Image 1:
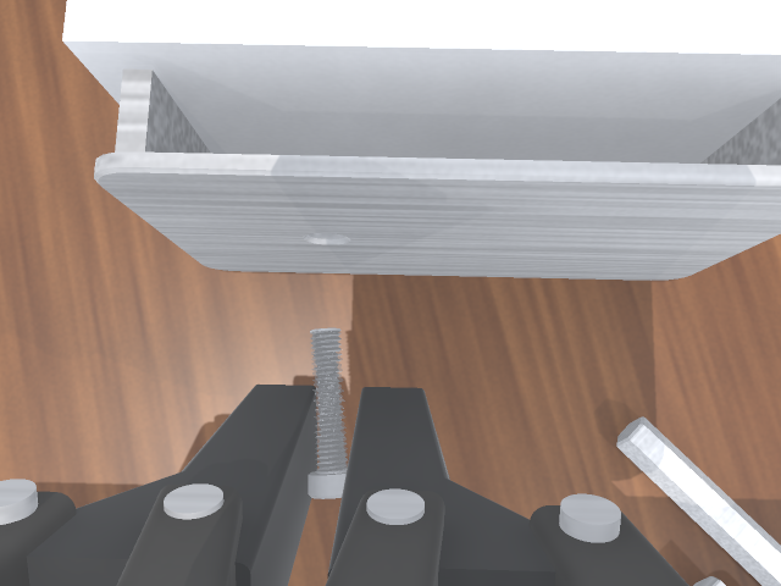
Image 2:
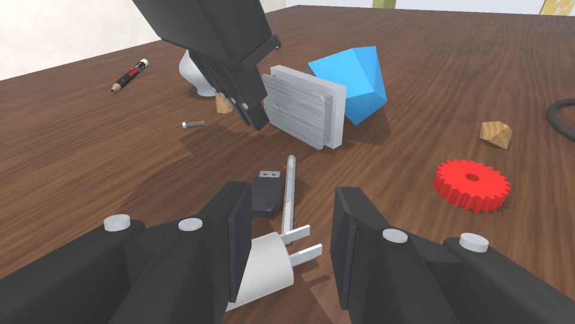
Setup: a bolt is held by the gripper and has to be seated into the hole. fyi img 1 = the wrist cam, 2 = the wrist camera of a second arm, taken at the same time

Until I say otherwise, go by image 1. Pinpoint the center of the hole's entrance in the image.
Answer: x=326, y=239
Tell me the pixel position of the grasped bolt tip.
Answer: x=325, y=329
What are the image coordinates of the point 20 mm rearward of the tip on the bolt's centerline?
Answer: x=333, y=494
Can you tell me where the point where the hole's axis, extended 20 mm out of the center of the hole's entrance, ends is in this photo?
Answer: x=320, y=396
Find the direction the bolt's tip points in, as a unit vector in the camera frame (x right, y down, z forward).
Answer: [-0.07, -0.99, 0.15]
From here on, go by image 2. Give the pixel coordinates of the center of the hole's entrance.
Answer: x=277, y=106
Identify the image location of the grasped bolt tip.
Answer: x=267, y=109
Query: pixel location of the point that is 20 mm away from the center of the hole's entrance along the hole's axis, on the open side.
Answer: x=259, y=113
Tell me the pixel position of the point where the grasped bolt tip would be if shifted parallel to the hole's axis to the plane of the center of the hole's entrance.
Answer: x=277, y=105
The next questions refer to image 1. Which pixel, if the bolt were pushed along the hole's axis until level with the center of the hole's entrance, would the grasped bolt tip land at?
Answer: x=329, y=238
